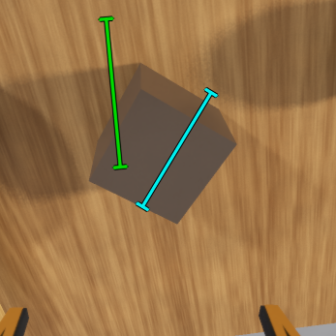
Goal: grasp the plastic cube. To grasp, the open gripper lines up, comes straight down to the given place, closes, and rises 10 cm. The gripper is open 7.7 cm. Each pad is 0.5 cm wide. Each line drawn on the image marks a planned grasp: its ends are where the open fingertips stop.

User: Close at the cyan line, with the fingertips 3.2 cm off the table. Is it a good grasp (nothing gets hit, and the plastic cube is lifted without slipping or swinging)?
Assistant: Yes.
